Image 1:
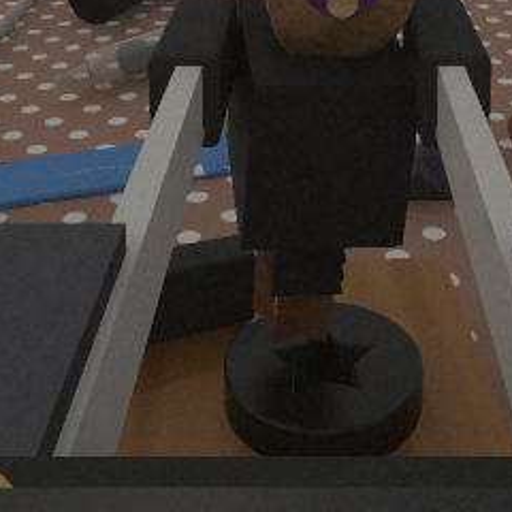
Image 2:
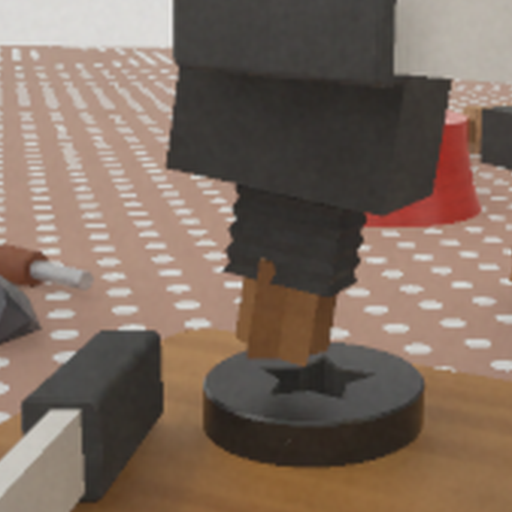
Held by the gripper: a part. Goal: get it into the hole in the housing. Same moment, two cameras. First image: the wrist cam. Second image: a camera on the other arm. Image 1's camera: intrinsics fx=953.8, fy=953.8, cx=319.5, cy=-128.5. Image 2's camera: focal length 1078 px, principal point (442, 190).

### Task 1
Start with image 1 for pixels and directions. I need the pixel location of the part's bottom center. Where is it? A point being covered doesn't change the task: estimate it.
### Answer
(294, 318)

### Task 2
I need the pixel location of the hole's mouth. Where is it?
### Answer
(323, 359)

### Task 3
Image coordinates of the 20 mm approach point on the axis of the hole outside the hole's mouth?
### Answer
(323, 242)

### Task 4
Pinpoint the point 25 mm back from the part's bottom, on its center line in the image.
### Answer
(307, 181)

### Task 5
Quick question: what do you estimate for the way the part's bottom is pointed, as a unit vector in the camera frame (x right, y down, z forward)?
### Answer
[-0.09, 0.96, 0.25]

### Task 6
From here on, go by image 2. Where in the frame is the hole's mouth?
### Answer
(315, 377)

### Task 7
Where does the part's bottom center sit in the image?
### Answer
(280, 350)

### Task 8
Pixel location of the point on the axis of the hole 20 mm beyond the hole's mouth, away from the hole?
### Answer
(318, 242)

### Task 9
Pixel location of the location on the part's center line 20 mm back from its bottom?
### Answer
(301, 210)

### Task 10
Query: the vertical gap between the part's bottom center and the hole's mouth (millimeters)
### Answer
5.0 mm

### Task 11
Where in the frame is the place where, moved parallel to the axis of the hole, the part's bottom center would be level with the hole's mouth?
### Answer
(279, 384)

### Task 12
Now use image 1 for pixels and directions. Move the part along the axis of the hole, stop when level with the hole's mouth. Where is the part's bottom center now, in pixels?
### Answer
(294, 347)

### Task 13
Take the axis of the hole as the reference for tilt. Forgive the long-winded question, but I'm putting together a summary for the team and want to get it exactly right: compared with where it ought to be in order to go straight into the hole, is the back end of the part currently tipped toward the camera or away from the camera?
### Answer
Toward

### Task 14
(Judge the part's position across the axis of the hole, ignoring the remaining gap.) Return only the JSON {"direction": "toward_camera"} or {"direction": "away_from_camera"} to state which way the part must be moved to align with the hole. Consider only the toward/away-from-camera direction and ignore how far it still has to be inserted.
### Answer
{"direction": "toward_camera"}

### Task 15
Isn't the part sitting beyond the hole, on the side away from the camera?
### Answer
Yes
